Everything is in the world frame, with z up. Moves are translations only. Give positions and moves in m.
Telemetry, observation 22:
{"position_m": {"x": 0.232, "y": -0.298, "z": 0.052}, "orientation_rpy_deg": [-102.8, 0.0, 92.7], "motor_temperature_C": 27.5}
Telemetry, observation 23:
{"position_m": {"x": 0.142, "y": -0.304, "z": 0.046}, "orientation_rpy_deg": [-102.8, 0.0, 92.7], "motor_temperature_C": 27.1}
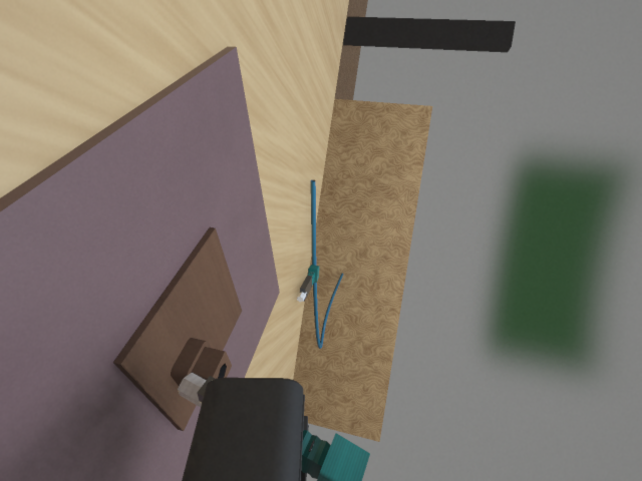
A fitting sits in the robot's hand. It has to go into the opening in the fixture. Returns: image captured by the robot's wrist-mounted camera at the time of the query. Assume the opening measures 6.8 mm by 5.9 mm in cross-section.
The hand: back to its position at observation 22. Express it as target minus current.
{"x": 0.090, "y": 0.006, "z": 0.006}

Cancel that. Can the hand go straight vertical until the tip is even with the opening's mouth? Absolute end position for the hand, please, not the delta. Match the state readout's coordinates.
{"x": 0.142, "y": -0.304, "z": 0.044}

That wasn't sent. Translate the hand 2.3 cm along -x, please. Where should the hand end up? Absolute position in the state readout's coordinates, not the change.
{"x": 0.119, "y": -0.304, "z": 0.046}
